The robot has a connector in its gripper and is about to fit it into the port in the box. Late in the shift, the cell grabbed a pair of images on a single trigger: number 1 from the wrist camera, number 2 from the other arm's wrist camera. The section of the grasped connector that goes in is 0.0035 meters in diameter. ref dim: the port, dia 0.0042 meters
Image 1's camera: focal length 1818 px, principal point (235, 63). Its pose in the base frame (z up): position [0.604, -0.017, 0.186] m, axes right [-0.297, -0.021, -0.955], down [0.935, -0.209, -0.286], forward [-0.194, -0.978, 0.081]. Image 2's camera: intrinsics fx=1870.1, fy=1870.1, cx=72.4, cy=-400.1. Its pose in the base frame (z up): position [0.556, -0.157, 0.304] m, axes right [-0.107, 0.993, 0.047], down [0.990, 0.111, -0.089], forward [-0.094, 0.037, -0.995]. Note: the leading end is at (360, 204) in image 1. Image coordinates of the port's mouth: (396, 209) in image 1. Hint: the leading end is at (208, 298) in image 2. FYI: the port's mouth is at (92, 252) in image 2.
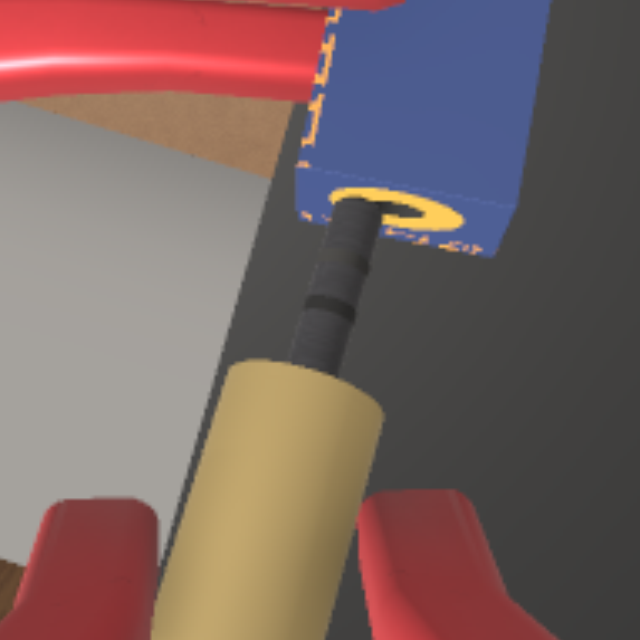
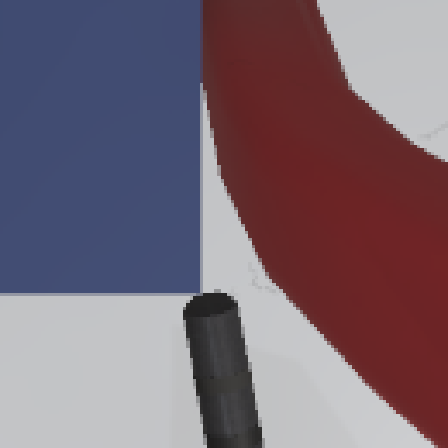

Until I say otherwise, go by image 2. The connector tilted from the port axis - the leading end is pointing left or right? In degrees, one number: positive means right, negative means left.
-11
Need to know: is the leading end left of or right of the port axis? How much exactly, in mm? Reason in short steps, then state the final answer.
Leading end at (208, 298), port at (92, 252)
Gap along the axis ≈ 2.0 mm
Pushed straight in, it lands at (208, 266)
Its miss has a component of 115.3 px right
Scale that way ≈ 16.0 px/mm
Offset = 115.3 / 16.0 = 7.2 mm
Answer: Right, 7.2 mm
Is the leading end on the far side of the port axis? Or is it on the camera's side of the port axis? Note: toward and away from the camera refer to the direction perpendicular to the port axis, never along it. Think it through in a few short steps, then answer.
Image 2: leading end at (208, 298), port at (92, 252)
Image 1: leading end at (360, 204), port at (396, 209)
Let g be the gap along the axis, d the offset away from image 2's camera, and s the offset to the right in image 2
s ≈ 7.2 mm
In image 2 it looks 2.7 mm out along the axis: 0.94 g - 0.34 d + 0.01 s = 2.7
In image 1 it looks -2.4 mm across the axis (right is positive): 1.0 d - 0.04 s = -2.4
Solving: g = 2.0 mm, d = -2.1 mm
Answer: Camera's side
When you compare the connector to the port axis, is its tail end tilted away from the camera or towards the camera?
Towards
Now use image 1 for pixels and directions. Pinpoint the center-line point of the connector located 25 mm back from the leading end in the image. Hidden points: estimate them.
(257, 561)
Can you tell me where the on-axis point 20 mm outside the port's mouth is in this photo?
(344, 489)
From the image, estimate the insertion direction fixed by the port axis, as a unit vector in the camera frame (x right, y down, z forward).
[0.20, -0.93, 0.31]
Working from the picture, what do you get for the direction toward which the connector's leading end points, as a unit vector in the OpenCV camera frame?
[0.29, -0.84, 0.46]
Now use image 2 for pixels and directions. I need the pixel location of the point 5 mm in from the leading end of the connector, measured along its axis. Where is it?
(223, 380)
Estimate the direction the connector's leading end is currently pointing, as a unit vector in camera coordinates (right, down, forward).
[-0.18, -0.98, 0.07]
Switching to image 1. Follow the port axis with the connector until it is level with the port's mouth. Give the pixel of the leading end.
(366, 176)
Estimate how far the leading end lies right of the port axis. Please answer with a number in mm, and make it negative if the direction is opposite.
-2.5
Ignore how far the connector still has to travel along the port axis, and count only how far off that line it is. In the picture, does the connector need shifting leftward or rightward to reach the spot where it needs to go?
It needs shifting rightward.
